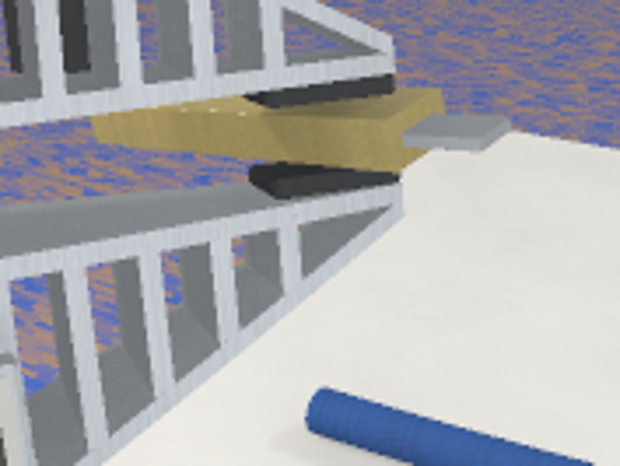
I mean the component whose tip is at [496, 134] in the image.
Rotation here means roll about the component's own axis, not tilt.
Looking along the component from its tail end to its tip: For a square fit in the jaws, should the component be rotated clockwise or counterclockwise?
counterclockwise
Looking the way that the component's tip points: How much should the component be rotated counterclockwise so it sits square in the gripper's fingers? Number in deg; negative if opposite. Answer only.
12
